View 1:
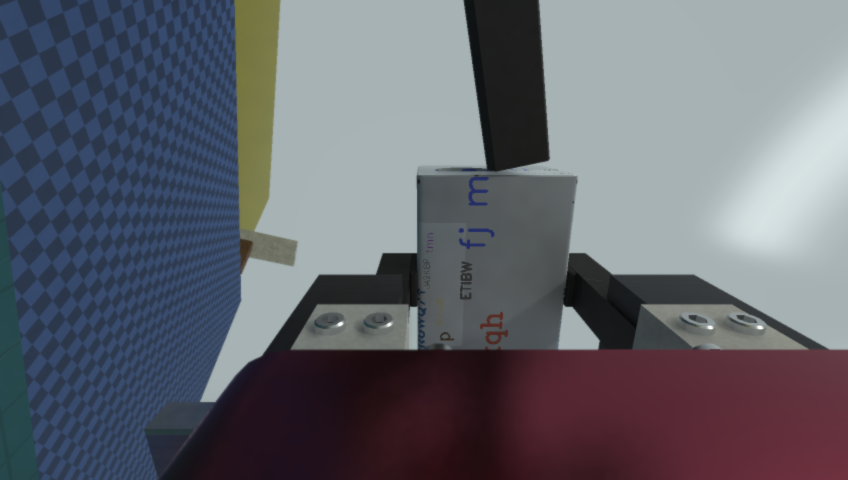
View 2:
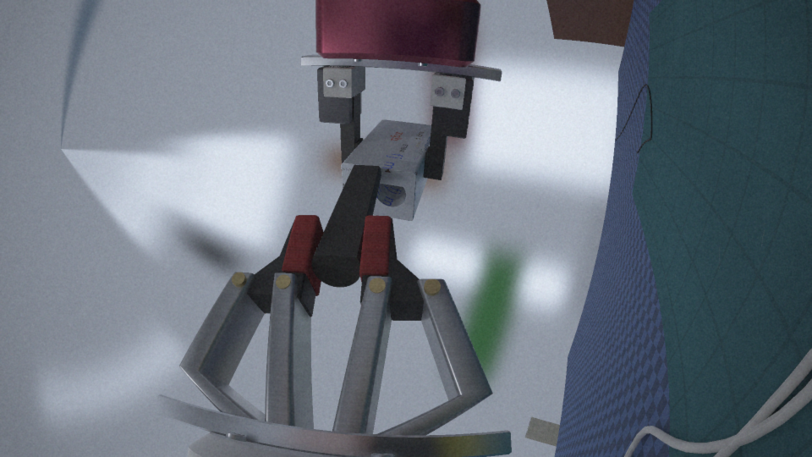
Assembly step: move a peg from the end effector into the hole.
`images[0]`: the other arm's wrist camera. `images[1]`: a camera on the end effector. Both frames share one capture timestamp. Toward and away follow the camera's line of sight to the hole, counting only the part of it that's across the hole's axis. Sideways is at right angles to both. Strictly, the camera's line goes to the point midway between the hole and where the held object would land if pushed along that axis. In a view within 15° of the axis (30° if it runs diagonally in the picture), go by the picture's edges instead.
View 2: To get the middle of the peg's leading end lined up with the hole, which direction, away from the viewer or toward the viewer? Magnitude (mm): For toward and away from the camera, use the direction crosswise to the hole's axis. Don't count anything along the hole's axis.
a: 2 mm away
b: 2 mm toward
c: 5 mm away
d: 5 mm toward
c
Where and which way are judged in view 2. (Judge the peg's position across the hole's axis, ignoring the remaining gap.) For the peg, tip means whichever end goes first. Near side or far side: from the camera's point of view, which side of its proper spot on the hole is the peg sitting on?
Near side
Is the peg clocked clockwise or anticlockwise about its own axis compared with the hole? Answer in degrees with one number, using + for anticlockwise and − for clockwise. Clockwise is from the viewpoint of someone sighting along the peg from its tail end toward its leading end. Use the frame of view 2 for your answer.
0
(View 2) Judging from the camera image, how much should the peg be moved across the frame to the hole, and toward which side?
16 mm toward the right
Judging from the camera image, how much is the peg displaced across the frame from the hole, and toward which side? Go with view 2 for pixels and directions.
16 mm toward the left
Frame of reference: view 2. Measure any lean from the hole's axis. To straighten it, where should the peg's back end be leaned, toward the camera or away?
It should be leaned away from the camera.
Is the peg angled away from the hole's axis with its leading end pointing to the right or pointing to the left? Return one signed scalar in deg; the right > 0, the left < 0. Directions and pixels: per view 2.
-7
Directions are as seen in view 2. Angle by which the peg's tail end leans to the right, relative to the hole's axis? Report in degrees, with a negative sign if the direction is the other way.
7
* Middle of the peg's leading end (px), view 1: (517, 162)
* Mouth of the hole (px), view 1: (463, 170)
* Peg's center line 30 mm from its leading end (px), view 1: (503, 31)
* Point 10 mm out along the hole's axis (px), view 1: (464, 134)
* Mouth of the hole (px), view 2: (390, 193)
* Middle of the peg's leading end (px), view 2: (366, 173)
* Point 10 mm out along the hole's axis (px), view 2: (385, 203)
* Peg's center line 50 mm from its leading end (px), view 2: (351, 219)
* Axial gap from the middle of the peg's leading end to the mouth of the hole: 3 mm
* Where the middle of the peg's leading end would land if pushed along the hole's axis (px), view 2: (368, 170)
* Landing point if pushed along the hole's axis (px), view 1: (516, 174)
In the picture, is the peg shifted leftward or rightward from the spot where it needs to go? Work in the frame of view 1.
It's shifted rightward.
